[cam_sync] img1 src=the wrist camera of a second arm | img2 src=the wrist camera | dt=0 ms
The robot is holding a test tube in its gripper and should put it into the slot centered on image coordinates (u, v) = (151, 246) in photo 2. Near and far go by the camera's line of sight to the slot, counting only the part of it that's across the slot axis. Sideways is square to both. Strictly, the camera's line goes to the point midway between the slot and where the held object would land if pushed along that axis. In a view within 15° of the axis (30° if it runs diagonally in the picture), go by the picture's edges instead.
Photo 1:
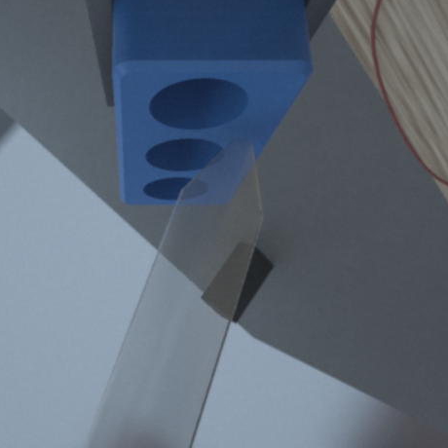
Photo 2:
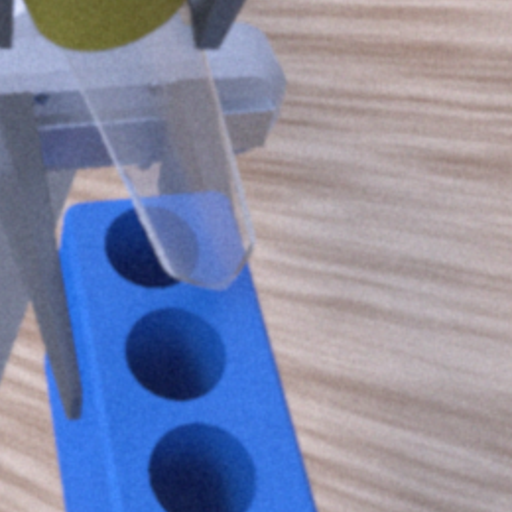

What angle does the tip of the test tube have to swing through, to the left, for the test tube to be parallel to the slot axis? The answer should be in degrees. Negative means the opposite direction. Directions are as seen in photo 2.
20
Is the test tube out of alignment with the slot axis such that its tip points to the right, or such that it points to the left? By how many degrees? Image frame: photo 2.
20° right
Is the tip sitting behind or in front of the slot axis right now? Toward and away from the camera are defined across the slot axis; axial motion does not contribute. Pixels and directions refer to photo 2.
in front
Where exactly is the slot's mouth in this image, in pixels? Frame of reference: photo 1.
(198, 106)
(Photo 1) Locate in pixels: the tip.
(242, 143)
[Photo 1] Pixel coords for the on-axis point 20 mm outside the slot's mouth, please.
(202, 190)
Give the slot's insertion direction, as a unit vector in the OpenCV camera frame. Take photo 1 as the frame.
[0.00, -0.96, 0.30]
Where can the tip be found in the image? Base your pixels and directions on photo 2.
(219, 280)
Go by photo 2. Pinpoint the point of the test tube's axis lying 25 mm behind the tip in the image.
(199, 224)
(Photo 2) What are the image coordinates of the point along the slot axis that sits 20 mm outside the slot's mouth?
(166, 199)
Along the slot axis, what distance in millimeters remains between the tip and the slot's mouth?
3.4 mm
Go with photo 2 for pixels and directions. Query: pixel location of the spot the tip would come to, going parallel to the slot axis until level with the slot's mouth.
(216, 287)
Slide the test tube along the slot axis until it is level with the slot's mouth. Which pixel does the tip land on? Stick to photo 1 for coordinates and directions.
(241, 131)
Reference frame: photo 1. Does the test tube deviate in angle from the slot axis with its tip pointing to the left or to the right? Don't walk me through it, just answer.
right
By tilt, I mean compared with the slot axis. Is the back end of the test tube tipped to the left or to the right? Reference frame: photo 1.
left
